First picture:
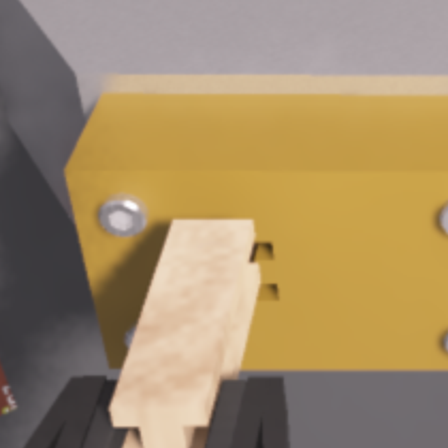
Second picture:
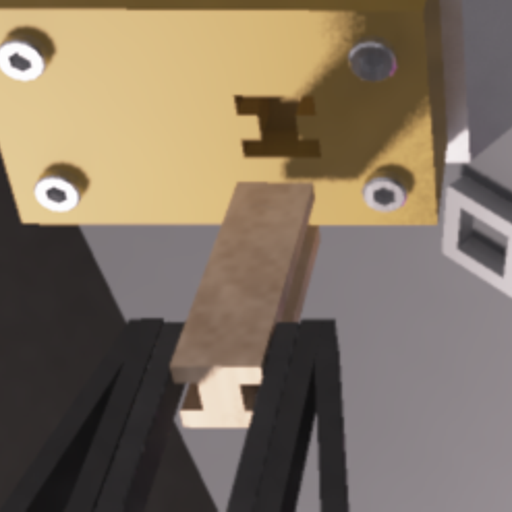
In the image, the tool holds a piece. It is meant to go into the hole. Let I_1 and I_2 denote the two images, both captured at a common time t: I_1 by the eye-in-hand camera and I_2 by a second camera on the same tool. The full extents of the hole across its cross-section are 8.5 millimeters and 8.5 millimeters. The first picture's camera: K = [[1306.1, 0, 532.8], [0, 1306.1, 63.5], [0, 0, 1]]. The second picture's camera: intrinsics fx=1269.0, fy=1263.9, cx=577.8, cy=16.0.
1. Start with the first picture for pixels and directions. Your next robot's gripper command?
Shift the piece 2.6 mm right and 7.0 mm to the far side. Then slide it straight in.

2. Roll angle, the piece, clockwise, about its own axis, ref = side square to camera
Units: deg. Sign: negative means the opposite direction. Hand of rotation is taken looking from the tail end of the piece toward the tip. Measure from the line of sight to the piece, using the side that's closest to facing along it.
-19
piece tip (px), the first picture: x=217, y=250
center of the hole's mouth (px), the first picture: x=237, y=272
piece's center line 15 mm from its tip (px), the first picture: x=188, y=353
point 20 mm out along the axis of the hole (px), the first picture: x=199, y=409
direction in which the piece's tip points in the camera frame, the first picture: [-0.02, -0.53, 0.85]
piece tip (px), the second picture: x=279, y=211
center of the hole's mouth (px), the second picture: x=278, y=127
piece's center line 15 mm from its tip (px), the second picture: x=247, y=312
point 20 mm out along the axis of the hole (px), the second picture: x=237, y=255
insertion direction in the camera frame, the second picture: [-0.01, -0.53, 0.85]
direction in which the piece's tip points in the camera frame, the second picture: [0.01, -0.54, 0.84]
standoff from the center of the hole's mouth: 5.1 mm
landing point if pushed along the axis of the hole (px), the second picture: x=288, y=180
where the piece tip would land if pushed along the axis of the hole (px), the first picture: x=227, y=219
